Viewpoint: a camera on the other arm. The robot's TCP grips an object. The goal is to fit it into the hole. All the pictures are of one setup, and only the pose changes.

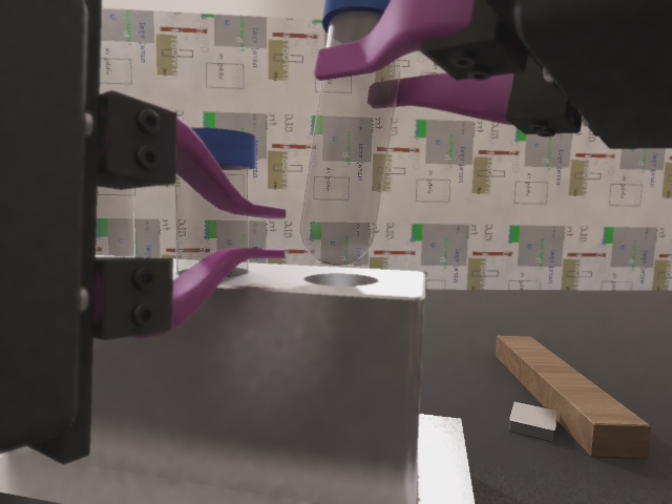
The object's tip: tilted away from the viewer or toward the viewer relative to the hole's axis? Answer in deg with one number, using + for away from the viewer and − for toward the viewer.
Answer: -3
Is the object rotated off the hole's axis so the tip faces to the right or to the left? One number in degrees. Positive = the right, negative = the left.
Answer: -8
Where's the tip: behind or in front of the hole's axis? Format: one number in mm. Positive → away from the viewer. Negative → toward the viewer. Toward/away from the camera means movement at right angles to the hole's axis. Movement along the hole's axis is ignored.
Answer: -3.1
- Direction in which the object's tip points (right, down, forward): [-0.15, 0.99, 0.06]

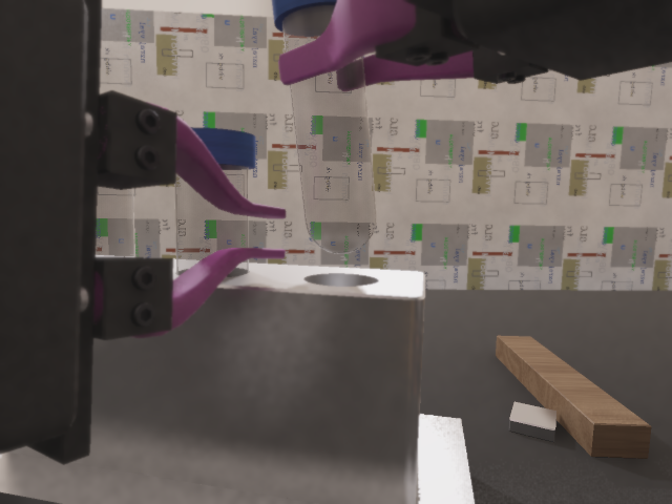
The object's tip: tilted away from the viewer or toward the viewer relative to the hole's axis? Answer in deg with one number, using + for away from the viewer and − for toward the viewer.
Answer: 3
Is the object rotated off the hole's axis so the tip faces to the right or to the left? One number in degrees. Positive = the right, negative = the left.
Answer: 7
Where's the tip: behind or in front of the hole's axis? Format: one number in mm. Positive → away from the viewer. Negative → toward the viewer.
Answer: 6.6
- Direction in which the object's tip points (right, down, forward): [0.10, 0.98, 0.17]

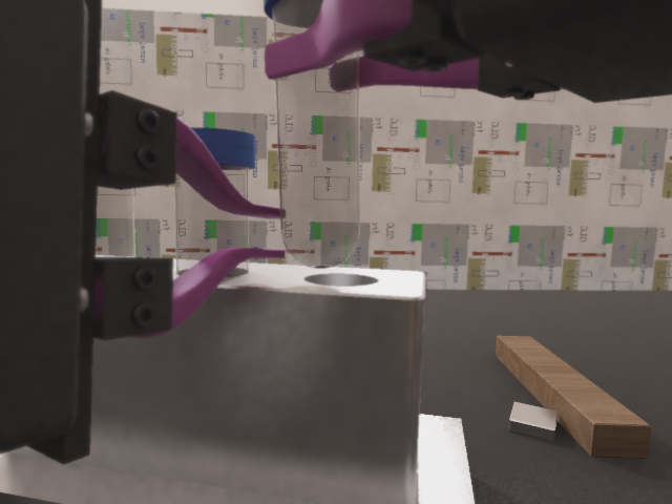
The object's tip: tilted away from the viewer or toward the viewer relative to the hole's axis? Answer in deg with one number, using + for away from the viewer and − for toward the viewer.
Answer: 3
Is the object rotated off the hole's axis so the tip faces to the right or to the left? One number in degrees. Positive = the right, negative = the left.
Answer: 2
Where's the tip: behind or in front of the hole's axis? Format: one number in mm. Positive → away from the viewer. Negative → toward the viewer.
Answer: -7.3
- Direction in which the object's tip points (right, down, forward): [0.02, 0.98, 0.17]

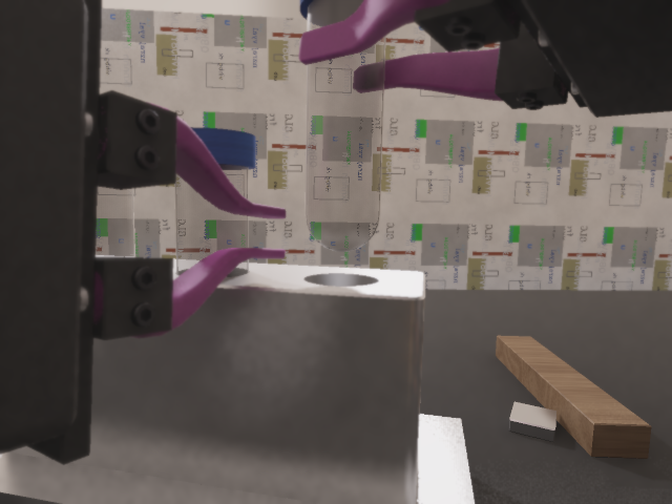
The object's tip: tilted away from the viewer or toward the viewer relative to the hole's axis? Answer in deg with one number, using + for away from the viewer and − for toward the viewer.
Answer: 0
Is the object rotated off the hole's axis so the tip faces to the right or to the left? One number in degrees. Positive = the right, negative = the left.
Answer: 0
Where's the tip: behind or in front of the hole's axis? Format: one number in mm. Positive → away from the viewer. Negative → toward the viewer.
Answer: -0.1
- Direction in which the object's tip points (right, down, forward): [-0.02, 0.99, 0.11]

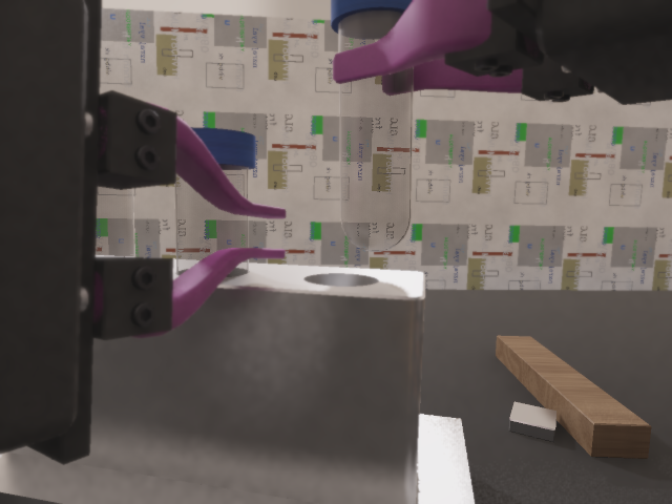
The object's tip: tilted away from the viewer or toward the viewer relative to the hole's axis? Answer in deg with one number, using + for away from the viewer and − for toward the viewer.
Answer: 3
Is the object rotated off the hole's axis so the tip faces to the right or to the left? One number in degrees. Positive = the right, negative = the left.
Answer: 2
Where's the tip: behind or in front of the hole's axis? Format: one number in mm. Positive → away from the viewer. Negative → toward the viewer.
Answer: 11.6
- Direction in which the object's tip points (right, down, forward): [0.01, 0.99, 0.16]

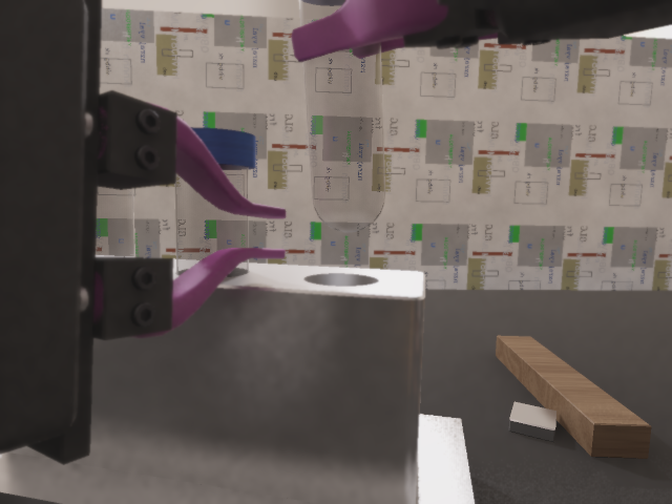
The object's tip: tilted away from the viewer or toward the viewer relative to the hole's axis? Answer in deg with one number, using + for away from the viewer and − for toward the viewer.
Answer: 4
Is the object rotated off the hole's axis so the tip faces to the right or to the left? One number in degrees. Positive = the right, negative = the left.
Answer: 4
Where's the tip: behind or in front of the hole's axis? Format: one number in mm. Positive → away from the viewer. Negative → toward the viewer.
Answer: 3.7
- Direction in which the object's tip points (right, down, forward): [0.05, 0.98, 0.19]

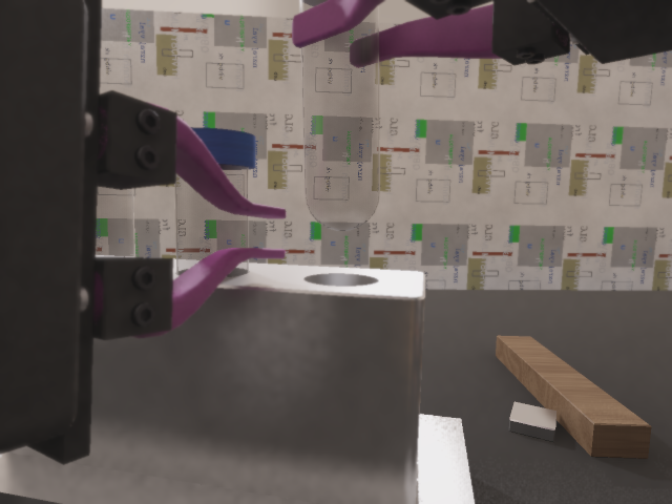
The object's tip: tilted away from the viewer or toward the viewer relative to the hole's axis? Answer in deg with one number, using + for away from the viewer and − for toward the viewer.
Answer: 0
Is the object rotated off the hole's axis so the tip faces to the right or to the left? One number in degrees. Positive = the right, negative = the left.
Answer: 2
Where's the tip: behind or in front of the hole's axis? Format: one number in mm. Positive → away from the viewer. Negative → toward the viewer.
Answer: -0.1
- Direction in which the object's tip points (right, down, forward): [0.02, 0.99, 0.11]

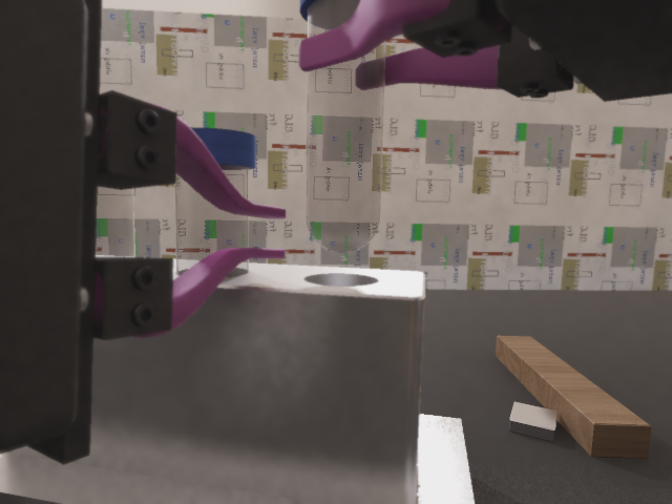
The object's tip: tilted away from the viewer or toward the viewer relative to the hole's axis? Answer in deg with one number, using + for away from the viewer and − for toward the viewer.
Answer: 0
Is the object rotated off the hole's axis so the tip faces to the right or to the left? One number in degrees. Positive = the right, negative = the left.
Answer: 0
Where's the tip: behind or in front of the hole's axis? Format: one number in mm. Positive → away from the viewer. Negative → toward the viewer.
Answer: 0.0
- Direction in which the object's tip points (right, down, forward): [-0.02, 0.99, 0.11]
